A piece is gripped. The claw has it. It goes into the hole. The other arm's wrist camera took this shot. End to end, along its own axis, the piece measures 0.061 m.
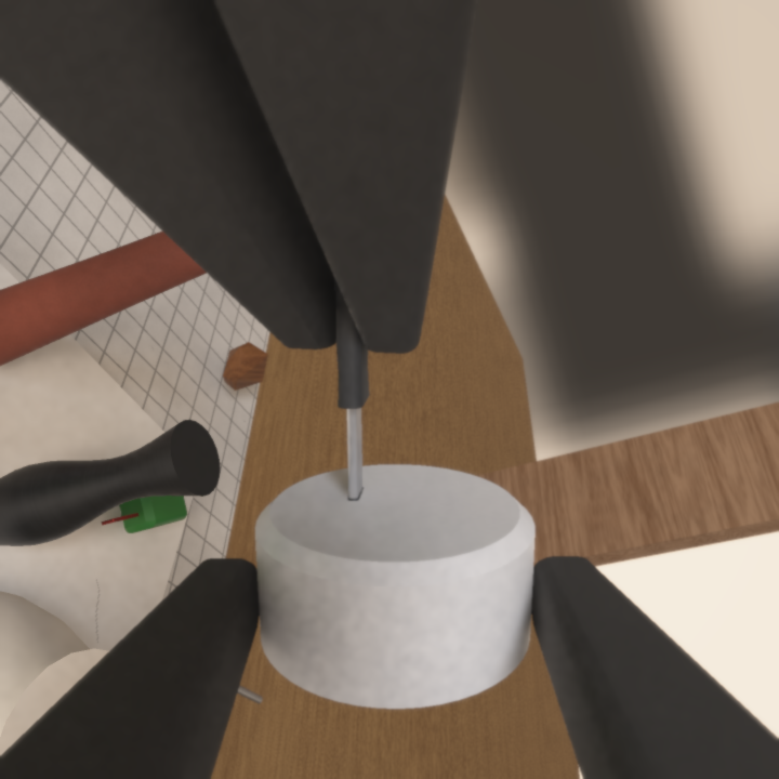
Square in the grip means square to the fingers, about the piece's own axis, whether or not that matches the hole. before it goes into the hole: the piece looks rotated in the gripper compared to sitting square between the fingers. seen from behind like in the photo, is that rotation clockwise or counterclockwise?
counterclockwise
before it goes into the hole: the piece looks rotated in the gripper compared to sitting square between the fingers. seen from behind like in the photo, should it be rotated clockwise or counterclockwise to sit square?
clockwise
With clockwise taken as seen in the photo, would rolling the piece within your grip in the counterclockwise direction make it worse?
Yes
